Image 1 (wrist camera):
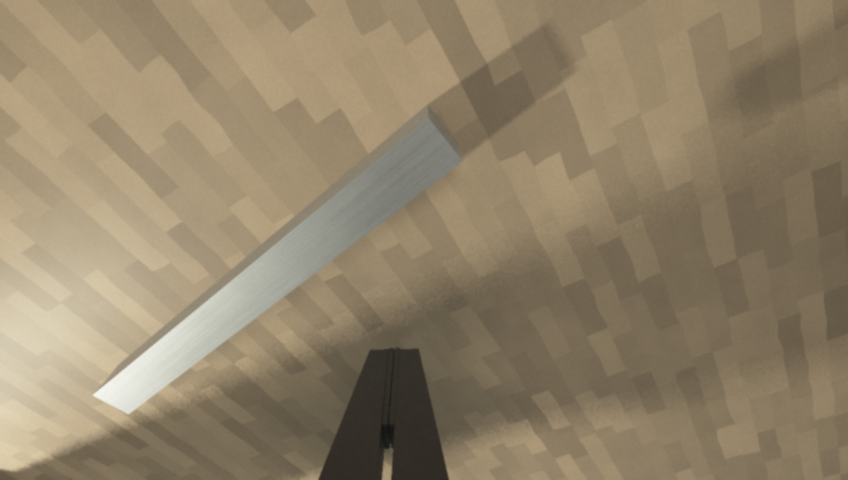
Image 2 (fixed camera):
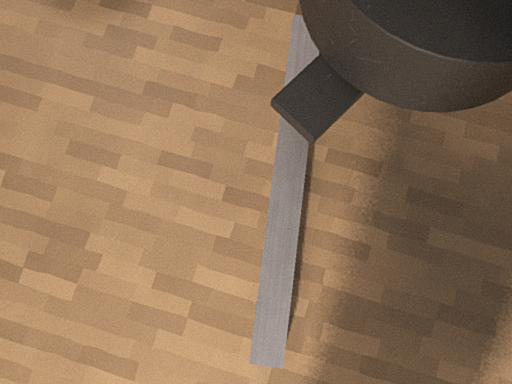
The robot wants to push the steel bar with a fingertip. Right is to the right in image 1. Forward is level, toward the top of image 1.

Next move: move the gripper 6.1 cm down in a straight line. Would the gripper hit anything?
Yes.
